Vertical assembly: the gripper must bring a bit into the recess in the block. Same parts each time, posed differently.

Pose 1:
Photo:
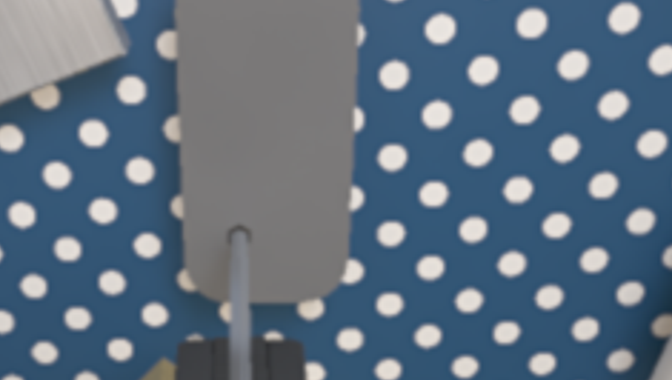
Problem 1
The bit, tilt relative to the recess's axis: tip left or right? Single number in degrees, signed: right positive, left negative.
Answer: 0
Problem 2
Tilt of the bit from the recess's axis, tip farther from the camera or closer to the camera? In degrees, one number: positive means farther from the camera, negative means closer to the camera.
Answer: 0
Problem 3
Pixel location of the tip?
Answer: (239, 237)

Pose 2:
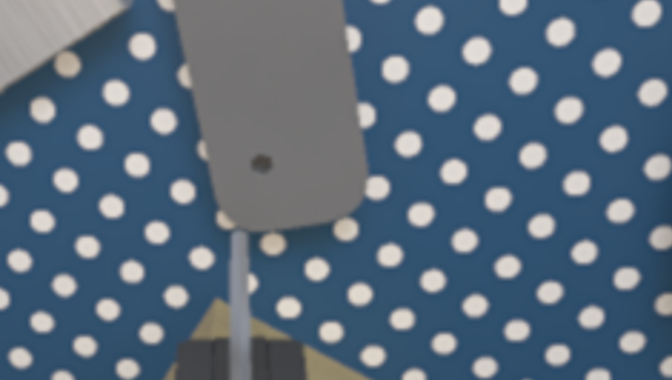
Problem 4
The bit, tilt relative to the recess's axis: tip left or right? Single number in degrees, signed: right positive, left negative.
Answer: -3
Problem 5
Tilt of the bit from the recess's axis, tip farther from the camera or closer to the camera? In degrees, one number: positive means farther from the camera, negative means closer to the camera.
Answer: -2
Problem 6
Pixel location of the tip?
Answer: (239, 237)

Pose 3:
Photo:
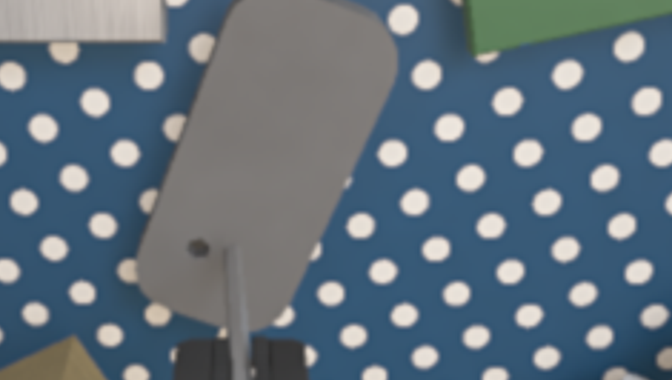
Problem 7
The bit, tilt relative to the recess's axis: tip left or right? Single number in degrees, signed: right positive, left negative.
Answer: -1
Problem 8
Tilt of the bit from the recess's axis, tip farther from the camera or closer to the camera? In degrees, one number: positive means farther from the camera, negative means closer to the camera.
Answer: 4
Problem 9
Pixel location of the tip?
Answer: (232, 250)

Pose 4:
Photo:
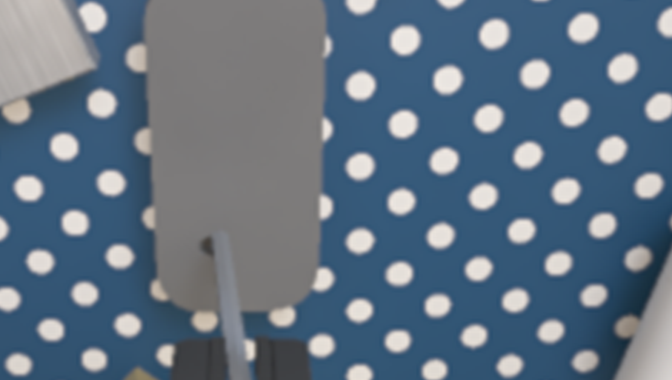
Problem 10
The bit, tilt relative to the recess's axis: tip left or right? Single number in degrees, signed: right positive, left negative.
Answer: -2
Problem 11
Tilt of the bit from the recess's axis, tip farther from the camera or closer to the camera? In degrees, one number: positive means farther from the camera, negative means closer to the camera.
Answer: 0
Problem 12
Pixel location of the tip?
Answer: (219, 237)

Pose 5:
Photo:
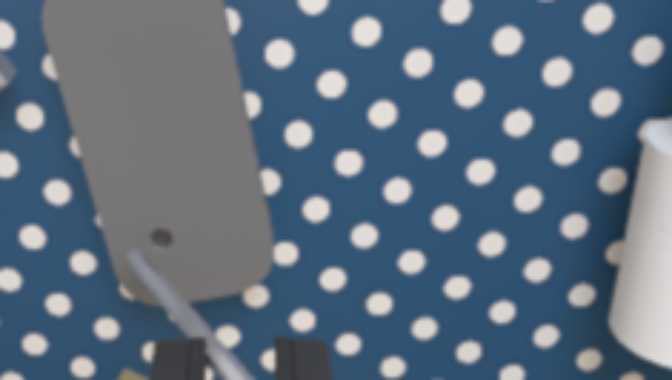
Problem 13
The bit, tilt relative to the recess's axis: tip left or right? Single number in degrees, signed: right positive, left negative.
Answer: -22
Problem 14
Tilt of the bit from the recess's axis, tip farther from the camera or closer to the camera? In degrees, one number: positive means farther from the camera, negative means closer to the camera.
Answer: 8
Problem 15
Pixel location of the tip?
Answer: (134, 256)

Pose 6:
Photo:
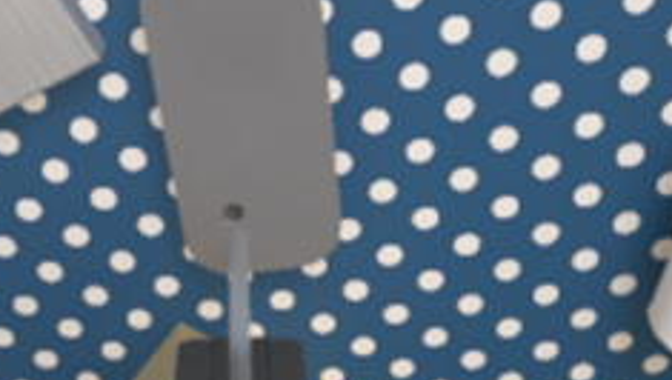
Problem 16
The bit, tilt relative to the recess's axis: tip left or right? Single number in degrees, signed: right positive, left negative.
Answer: 0
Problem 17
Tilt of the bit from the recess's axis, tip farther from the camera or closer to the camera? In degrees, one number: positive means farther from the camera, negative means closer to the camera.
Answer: 8
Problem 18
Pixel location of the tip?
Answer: (239, 237)

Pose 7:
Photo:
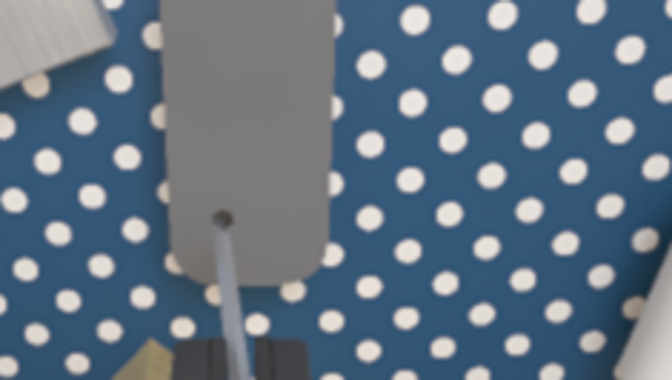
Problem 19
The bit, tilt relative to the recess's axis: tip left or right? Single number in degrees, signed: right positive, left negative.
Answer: -4
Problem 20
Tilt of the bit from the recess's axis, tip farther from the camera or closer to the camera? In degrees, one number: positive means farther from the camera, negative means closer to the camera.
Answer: 1
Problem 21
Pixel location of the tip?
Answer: (221, 239)

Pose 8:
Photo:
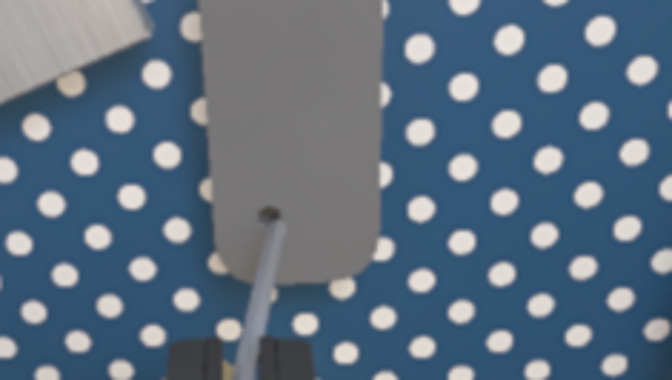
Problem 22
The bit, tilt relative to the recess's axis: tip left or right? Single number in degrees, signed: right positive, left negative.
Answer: 9
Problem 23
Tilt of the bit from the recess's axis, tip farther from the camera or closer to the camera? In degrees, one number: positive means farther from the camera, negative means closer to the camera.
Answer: -3
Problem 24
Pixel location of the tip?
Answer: (277, 226)
